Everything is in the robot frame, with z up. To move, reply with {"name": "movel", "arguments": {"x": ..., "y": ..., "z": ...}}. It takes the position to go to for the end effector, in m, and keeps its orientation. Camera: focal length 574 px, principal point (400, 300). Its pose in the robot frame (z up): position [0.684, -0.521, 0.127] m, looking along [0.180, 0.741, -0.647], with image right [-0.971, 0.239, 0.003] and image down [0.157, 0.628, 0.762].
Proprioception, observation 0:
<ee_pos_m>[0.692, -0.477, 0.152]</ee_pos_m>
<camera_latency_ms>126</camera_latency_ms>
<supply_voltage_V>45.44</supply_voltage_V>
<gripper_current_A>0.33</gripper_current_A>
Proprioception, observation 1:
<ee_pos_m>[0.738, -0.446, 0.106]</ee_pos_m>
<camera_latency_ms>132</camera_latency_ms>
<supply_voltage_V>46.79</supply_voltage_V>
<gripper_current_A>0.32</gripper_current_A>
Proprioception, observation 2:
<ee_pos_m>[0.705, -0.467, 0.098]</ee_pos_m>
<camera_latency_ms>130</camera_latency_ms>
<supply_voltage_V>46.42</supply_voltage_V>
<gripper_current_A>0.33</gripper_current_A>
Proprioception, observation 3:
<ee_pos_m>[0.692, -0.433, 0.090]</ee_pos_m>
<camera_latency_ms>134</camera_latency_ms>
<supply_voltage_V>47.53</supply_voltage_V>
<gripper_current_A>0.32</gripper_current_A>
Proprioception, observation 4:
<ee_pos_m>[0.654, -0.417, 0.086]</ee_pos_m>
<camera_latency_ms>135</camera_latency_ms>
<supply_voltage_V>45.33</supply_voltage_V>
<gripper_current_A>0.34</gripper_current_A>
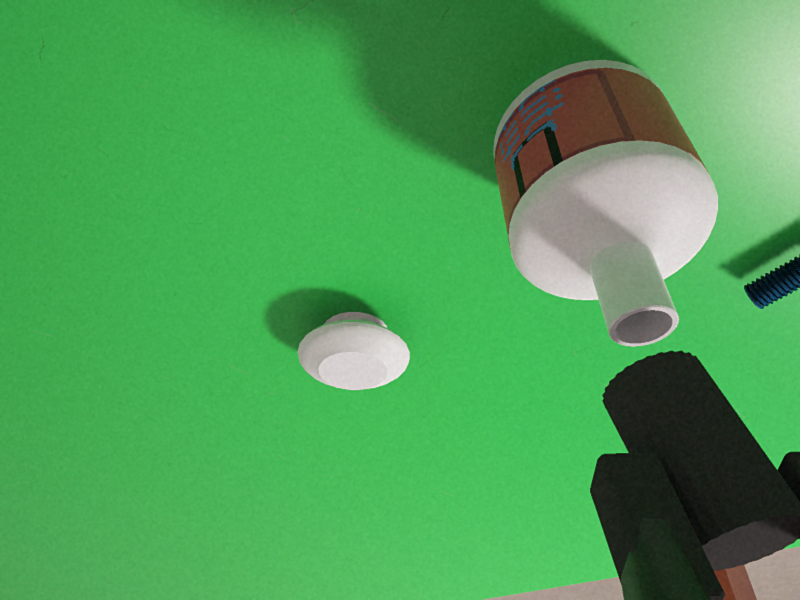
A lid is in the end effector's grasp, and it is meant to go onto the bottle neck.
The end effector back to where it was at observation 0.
{"name": "movel", "arguments": {"x": 0.692, "y": -0.477, "z": 0.152}}
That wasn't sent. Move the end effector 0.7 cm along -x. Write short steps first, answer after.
Now at [0.654, -0.417, 0.086]
Move by [-0.007, 0.000, 0.000]
x: 0.654 - 0.007 = 0.647
y: -0.417 + 0.000 = -0.417
z: 0.086 + 0.000 = 0.086
So: {"name": "movel", "arguments": {"x": 0.647, "y": -0.417, "z": 0.086}}
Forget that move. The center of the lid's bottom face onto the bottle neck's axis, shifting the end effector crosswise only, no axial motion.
{"name": "movel", "arguments": {"x": 0.653, "y": -0.421, "z": 0.086}}
